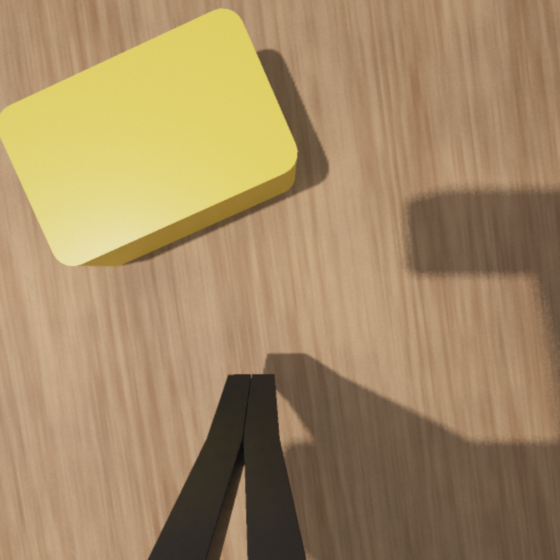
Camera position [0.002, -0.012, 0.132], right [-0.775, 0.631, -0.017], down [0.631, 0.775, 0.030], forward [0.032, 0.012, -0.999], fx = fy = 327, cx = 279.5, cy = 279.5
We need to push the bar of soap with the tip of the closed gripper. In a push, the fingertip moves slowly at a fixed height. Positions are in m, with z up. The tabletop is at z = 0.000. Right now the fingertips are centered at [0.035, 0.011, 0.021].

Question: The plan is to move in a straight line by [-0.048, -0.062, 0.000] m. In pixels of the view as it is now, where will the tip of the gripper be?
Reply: [245, 153]

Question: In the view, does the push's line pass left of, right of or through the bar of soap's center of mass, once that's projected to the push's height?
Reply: Right of it

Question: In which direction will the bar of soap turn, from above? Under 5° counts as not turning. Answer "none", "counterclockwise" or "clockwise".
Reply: counterclockwise
